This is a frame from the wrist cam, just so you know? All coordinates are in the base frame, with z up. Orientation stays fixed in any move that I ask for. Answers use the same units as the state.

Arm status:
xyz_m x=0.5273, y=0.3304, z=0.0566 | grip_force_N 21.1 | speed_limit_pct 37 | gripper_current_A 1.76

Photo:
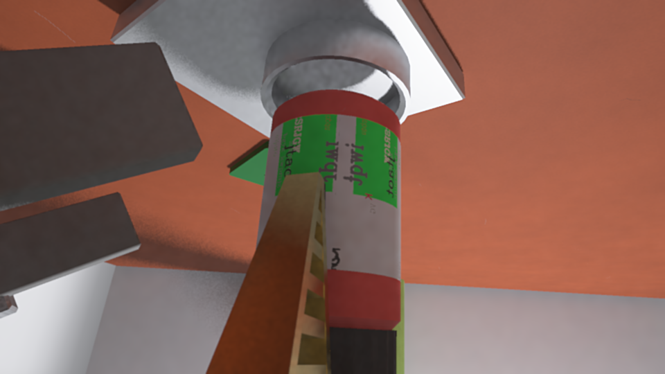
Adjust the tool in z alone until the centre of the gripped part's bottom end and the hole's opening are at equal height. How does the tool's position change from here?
x=0.0000, y=0.0000, z=-0.0077
